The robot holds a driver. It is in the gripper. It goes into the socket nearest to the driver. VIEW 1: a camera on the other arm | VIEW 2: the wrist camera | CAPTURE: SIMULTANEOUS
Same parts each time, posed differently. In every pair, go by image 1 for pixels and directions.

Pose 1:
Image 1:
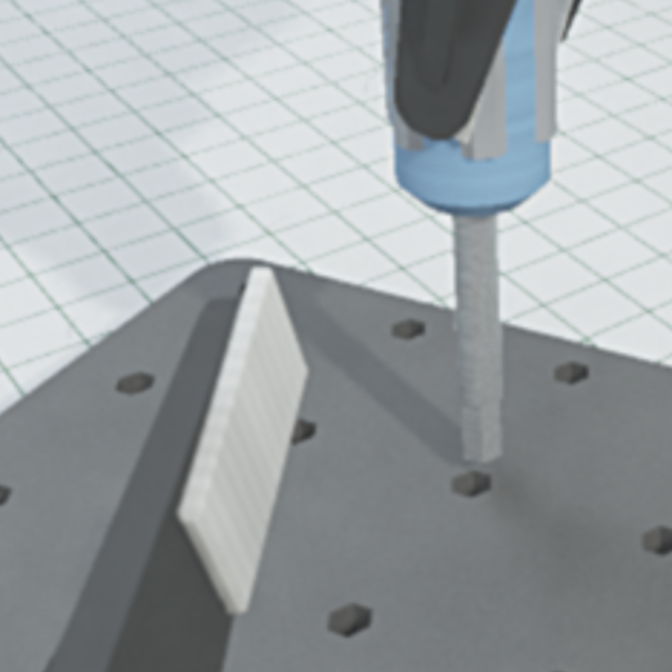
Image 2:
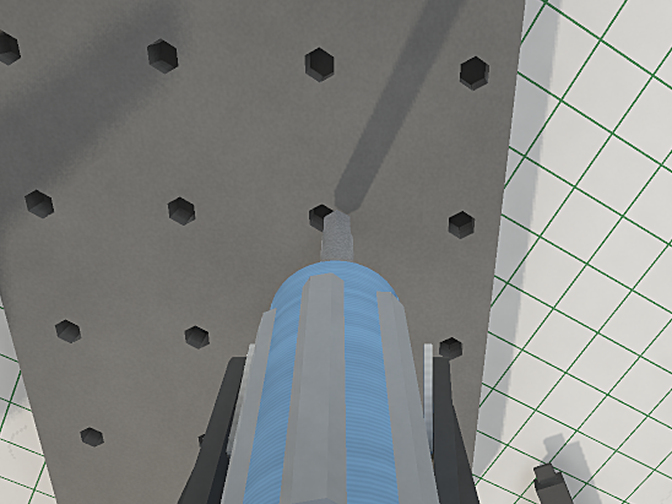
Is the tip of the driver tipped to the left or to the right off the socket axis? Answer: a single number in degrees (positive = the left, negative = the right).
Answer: 4
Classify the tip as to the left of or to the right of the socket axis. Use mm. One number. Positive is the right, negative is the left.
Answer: 2.0
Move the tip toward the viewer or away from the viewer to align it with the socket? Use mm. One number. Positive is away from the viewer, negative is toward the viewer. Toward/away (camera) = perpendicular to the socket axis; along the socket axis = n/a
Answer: -3.0
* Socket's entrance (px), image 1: [471, 483]
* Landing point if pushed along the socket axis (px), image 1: [484, 469]
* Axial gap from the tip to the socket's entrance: 3.0 mm

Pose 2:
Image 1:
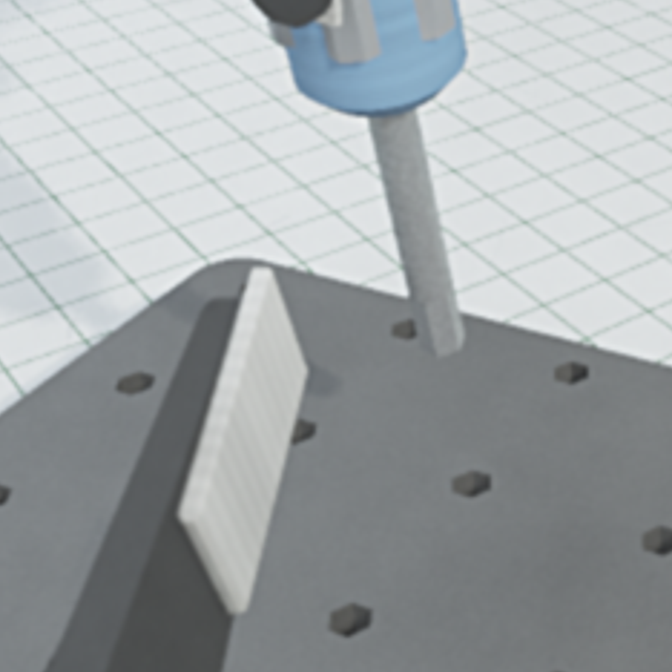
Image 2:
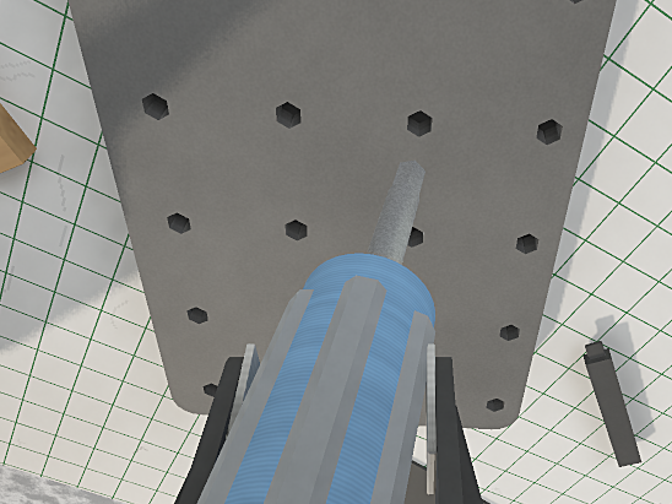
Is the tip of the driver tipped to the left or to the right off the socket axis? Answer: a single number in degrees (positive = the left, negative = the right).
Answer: -4
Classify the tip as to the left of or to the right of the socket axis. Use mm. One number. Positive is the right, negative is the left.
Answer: -1.7
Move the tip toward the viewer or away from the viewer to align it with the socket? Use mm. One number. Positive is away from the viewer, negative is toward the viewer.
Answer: 0.6
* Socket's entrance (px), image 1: [471, 483]
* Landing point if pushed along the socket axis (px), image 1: [460, 487]
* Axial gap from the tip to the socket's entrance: 25.4 mm

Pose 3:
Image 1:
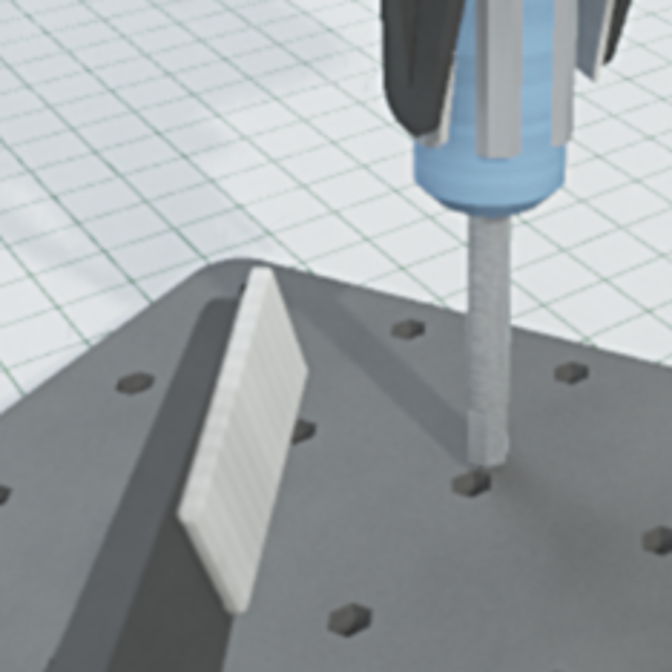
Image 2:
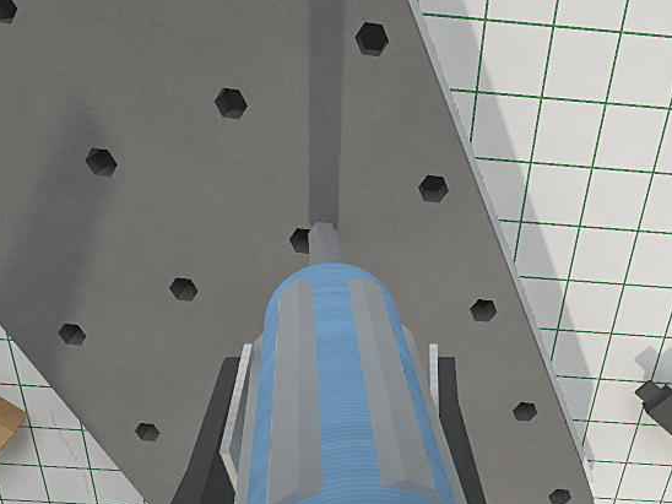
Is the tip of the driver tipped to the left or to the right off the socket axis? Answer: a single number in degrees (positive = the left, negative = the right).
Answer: 5
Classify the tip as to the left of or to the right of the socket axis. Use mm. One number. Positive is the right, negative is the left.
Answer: 2.6
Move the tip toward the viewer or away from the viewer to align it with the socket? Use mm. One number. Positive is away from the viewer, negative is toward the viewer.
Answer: -4.0
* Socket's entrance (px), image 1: [471, 483]
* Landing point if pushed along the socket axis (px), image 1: [488, 464]
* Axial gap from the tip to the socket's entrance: 1.1 mm

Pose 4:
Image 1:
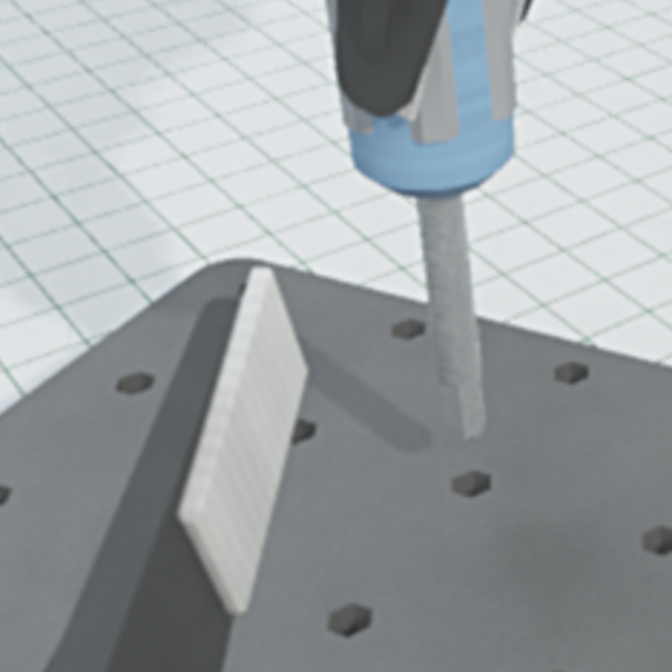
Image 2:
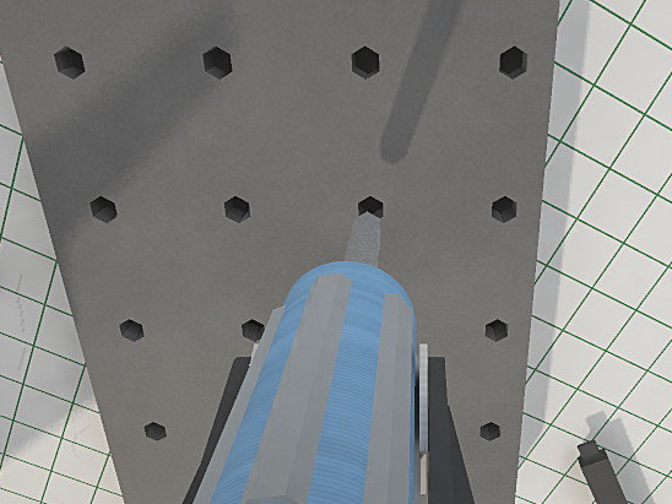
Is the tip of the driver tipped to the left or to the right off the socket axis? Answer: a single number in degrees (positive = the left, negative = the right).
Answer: 0
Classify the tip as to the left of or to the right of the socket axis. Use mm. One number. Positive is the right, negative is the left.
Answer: 0.0
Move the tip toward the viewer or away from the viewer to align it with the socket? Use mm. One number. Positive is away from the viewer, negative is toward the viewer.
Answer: 0.0
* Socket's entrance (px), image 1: [471, 483]
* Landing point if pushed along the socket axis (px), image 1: [471, 483]
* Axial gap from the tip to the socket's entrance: 10.2 mm

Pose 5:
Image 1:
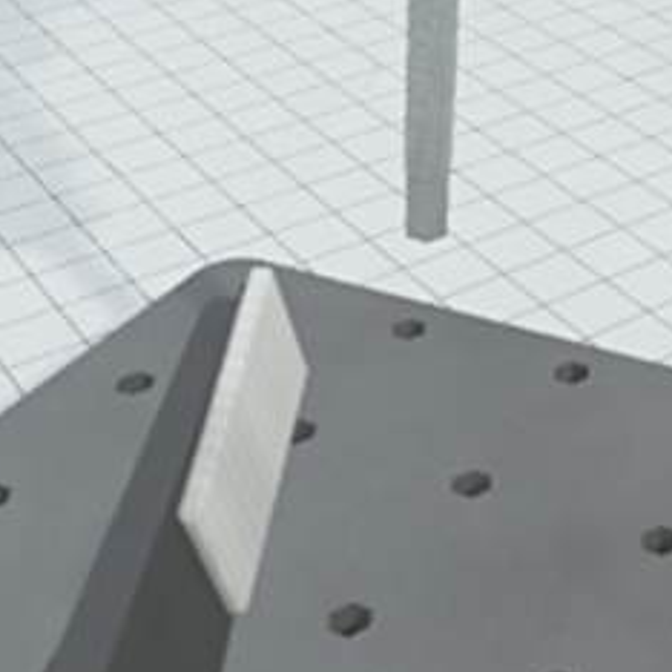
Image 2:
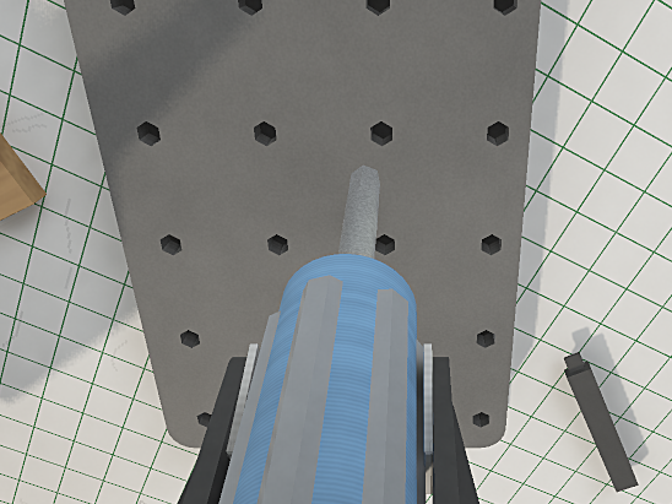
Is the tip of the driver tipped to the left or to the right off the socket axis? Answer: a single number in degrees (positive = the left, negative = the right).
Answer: 7
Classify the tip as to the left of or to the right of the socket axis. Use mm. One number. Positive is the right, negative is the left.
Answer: -2.3
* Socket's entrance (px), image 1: [471, 483]
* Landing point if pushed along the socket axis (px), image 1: [455, 485]
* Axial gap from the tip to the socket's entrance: 43.0 mm
